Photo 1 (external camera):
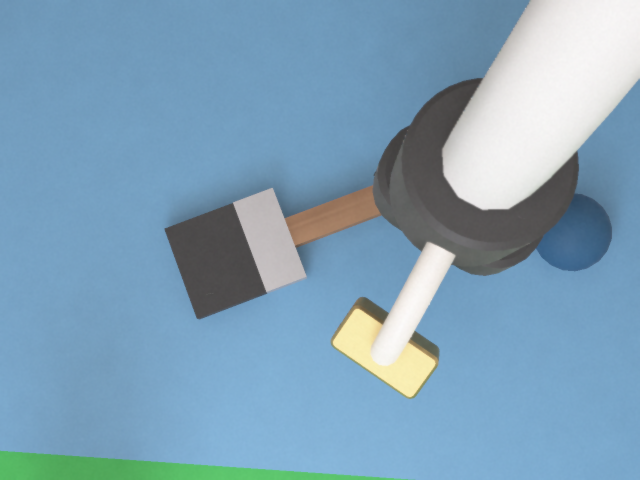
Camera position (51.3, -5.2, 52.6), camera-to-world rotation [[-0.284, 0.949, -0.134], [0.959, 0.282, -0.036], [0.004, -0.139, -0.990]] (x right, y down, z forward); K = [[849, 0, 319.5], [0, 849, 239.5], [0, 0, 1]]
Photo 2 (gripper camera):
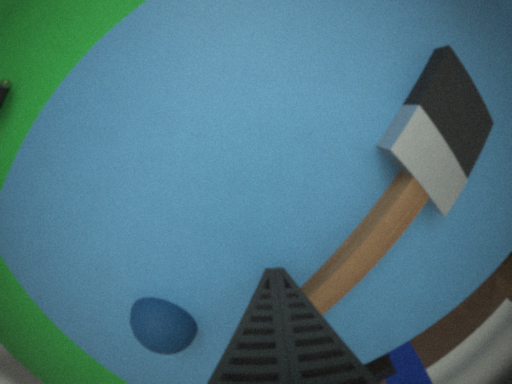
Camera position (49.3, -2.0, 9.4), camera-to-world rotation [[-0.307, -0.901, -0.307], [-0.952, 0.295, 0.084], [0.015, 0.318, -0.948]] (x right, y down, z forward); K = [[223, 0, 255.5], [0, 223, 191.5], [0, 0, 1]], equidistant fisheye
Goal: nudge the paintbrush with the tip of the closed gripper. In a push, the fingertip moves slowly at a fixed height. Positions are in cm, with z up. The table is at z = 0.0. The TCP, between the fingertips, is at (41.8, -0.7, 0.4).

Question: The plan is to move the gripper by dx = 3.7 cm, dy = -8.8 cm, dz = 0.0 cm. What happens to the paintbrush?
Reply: It slides along with almost no turn.
